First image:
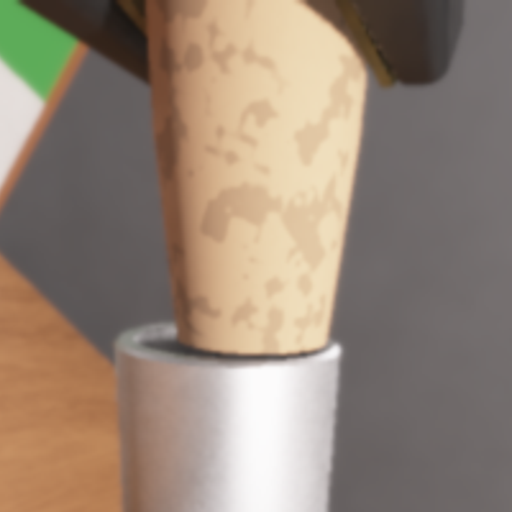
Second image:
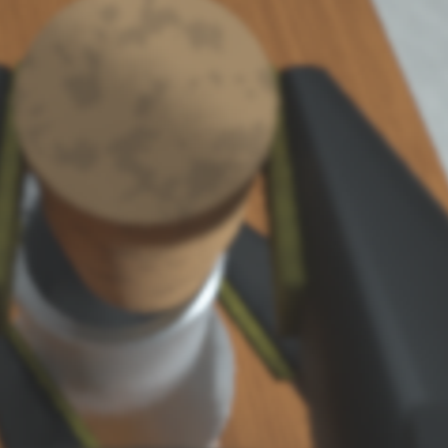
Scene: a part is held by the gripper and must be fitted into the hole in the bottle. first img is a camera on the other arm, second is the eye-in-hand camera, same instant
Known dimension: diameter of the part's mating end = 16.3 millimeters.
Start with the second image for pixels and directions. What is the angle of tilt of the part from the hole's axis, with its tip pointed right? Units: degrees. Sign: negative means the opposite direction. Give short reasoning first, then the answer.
Tip at (144, 240)
30 mm back along its center line: (145, 107)
If it were straight, that would be at (149, 107)
The difference has a component of 4.1 px left
At about 14.91 px/mm, that's 4.1 / 14.91 = 0.3 mm
Its rear end leans asin(0.3 / 30) = 1° that way, so its tip points right
So: 1
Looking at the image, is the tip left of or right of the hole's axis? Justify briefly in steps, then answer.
Tip at (144, 240), hole at (112, 238)
Gap along the axis ≈ 0.5 mm
Pushed straight in, it lands at (144, 242)
Its miss has a component of 31.4 px right
Scale that way ≈ 11.01 px/mm
Offset = 31.4 / 11.01 = 2.9 mm
So: right
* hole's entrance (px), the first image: (227, 339)
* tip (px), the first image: (251, 339)
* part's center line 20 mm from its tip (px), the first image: (257, 68)
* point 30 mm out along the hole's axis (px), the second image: (106, 105)
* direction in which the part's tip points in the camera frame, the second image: [-0.02, 0.35, 0.94]
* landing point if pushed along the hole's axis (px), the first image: (251, 344)
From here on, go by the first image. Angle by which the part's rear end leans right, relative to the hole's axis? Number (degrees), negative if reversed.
0
